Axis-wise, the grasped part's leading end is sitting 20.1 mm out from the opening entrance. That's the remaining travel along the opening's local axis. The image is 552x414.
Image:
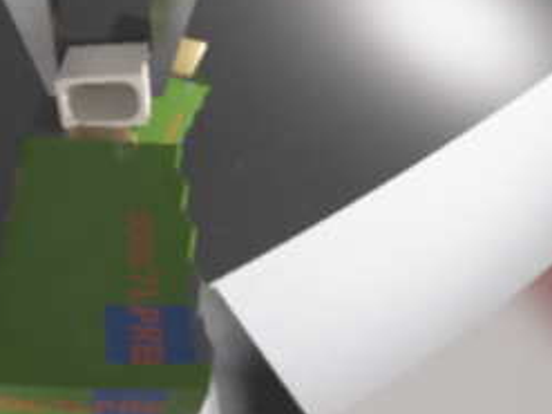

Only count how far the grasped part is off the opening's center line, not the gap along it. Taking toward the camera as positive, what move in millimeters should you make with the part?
2 mm
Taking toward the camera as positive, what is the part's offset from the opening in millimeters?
-2 mm
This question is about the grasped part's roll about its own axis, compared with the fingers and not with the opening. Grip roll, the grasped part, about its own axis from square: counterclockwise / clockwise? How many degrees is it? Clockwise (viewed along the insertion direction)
clockwise, 9.5°
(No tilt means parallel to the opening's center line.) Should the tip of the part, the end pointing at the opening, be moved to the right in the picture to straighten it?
Yes
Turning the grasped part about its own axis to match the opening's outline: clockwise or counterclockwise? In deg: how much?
counterclockwise, 9.4°
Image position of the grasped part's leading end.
x=99, y=141
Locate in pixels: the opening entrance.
x=101, y=102
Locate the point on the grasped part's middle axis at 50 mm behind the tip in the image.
x=96, y=257
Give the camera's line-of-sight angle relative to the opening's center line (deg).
32.1°
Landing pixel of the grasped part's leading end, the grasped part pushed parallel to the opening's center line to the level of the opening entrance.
x=106, y=108
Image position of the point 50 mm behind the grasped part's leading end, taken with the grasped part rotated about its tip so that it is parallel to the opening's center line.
x=77, y=257
